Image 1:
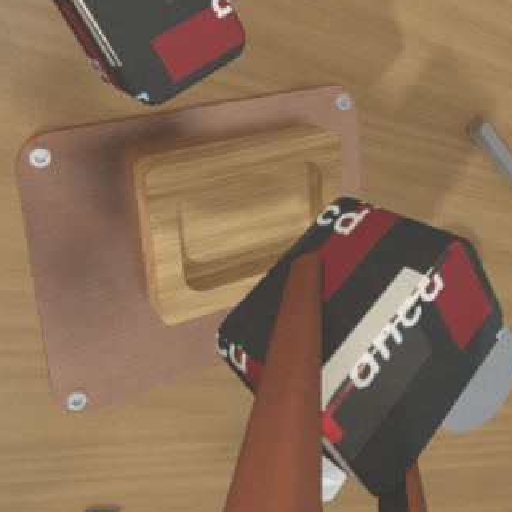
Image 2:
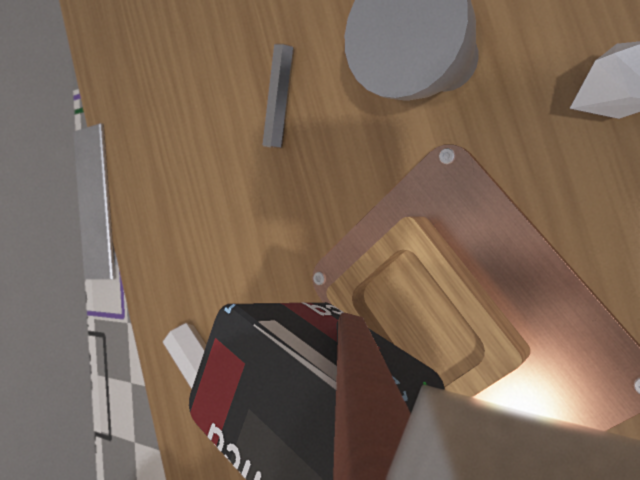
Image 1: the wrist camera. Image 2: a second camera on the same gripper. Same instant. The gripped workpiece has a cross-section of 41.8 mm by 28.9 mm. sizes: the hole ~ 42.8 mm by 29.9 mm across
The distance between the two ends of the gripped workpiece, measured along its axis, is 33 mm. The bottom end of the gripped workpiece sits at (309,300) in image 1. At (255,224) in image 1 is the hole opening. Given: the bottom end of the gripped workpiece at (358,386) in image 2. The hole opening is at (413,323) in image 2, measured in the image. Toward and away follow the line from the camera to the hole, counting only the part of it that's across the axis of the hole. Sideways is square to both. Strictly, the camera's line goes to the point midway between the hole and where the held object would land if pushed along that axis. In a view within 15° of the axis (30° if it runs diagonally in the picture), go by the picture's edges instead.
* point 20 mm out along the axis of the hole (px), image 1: (290,249)
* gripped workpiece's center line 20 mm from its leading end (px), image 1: (376,338)
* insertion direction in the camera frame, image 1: [-0.52, -0.17, 0.84]
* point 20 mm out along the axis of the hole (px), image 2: (384,336)
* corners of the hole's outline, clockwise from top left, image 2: (346,296), (406,242), (492,355), (420,403)
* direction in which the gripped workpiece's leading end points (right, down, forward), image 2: [0.63, 0.08, 0.77]
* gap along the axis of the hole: 45 mm
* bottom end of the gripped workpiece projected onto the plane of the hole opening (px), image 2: (429,345)
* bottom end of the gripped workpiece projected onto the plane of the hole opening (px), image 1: (226,232)
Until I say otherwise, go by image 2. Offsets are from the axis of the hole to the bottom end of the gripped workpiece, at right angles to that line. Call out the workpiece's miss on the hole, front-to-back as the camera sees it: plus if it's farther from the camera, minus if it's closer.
-1 mm
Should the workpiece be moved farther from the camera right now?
Yes
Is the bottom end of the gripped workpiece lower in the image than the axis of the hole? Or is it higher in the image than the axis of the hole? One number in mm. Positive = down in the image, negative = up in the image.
+8
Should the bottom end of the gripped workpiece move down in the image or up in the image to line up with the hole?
up
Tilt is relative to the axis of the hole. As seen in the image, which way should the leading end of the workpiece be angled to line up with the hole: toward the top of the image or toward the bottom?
top
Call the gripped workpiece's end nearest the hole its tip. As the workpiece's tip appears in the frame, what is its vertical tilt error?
Tip tilted down
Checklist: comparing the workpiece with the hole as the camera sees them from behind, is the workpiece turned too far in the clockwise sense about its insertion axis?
No
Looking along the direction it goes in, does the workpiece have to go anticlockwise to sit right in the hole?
No
